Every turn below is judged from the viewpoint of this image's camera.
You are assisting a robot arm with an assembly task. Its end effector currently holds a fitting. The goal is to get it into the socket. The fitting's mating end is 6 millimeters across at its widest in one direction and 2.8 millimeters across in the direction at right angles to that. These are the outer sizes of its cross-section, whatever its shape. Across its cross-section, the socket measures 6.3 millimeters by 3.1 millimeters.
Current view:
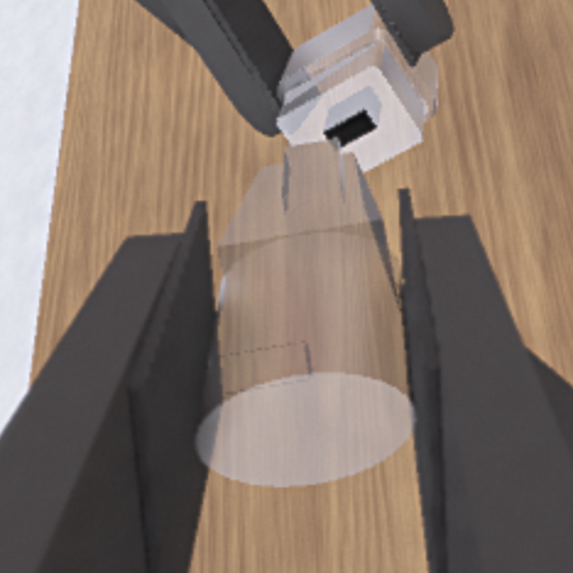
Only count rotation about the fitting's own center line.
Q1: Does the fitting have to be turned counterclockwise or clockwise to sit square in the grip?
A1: clockwise
